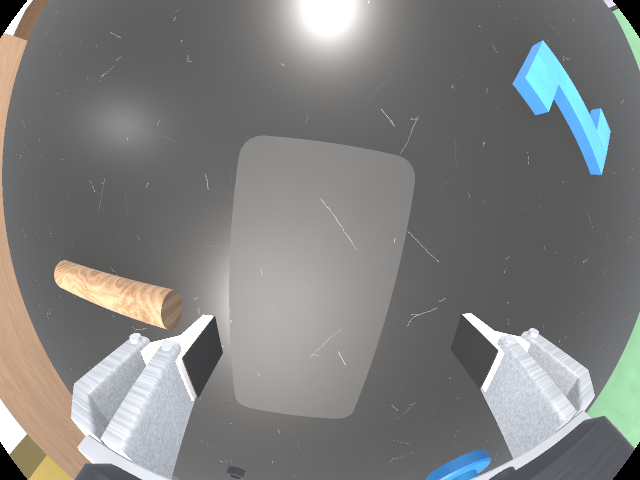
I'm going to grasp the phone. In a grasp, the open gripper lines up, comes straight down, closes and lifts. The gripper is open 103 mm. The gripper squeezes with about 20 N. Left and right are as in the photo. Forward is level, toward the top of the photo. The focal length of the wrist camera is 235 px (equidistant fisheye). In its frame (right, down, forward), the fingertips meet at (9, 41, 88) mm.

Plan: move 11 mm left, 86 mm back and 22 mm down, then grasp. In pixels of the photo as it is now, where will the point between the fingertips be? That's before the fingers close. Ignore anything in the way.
(317, 418)

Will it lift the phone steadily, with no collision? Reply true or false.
false
